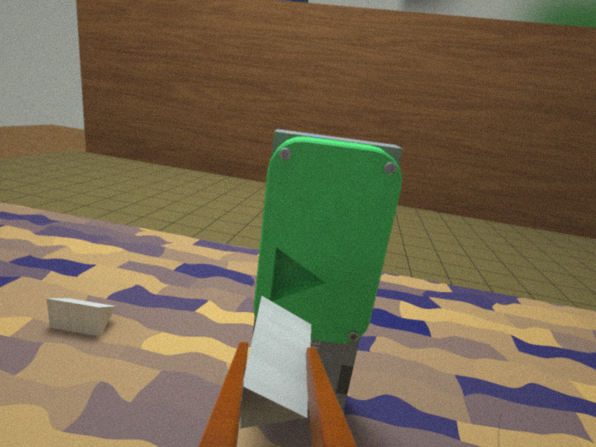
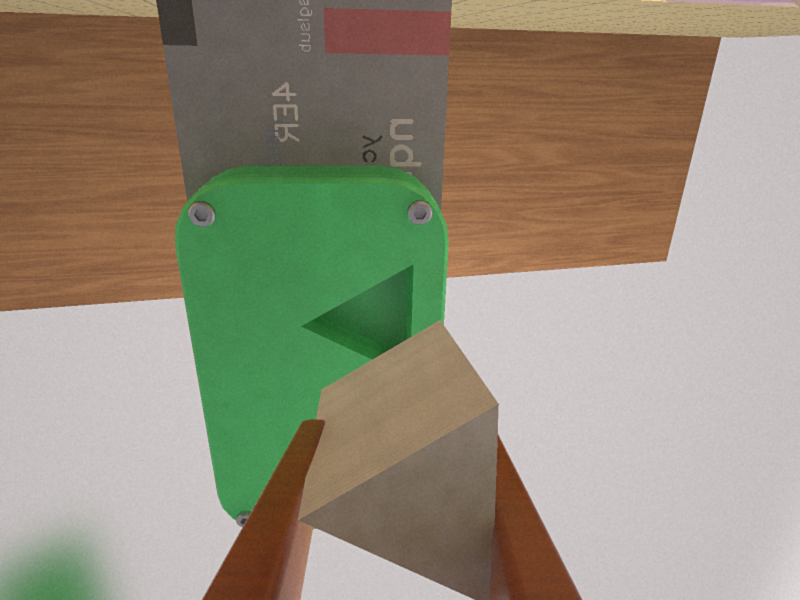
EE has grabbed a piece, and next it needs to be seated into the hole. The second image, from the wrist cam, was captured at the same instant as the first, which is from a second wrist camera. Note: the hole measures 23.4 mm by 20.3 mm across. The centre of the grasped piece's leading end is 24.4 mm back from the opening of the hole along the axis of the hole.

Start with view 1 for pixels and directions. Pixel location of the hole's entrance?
(290, 277)
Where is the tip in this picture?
(276, 319)
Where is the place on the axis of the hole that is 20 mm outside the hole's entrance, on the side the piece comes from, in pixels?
(286, 306)
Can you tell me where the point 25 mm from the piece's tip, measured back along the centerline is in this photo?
(265, 393)
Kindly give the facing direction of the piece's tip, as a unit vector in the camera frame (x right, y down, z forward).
[0.08, -0.54, 0.84]
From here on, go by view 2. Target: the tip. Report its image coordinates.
(400, 387)
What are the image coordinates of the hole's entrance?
(375, 324)
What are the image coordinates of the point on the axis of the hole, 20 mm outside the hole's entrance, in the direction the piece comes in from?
(381, 386)
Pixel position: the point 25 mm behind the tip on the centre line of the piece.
(423, 482)
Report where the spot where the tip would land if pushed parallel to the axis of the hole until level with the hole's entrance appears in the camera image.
(388, 310)
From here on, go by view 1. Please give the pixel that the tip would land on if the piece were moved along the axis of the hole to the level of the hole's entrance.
(283, 283)
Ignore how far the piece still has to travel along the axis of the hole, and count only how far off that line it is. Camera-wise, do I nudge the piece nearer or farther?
nearer
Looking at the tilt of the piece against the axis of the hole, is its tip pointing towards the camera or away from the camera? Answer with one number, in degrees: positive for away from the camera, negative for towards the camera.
-14
